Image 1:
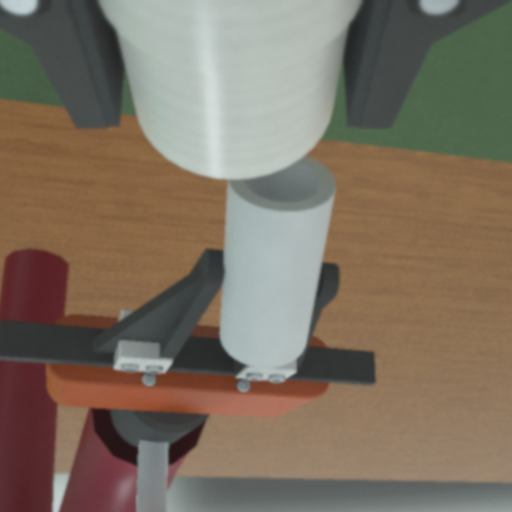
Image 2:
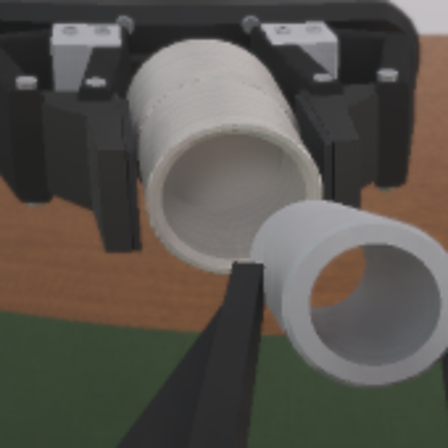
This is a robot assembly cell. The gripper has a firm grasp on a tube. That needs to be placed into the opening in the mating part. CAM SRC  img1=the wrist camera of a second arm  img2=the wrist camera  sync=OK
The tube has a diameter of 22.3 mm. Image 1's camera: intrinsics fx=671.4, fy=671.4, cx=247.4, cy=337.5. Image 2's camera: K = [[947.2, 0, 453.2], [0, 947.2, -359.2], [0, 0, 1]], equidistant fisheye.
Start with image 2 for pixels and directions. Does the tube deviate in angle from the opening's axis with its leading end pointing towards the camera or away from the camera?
Away
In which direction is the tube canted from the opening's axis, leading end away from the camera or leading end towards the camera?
Away
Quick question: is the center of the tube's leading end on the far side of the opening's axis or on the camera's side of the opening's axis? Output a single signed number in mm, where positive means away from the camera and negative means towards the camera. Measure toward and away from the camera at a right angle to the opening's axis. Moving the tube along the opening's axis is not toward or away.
2.9
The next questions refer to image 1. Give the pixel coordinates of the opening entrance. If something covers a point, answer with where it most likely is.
(234, 95)
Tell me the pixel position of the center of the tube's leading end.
(282, 179)
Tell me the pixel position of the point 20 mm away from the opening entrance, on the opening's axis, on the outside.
(236, 163)
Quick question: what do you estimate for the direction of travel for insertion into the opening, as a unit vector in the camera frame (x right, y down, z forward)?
[0.00, -0.34, -0.94]
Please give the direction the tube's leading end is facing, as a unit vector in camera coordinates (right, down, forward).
[0.07, -0.69, -0.72]
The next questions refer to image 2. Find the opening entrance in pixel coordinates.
(236, 202)
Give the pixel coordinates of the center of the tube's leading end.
(317, 262)
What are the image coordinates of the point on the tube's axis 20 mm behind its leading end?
(337, 277)
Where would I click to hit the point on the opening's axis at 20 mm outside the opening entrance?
(255, 252)
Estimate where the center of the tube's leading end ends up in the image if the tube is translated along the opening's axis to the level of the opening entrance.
(285, 198)
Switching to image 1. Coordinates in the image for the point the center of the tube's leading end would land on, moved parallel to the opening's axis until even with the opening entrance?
(289, 95)
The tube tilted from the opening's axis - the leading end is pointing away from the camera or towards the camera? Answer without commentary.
Away
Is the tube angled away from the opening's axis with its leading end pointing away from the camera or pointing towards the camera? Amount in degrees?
24 degrees away
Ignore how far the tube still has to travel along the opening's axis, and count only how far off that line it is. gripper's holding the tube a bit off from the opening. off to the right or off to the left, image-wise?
to the right
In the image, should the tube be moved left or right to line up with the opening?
Left
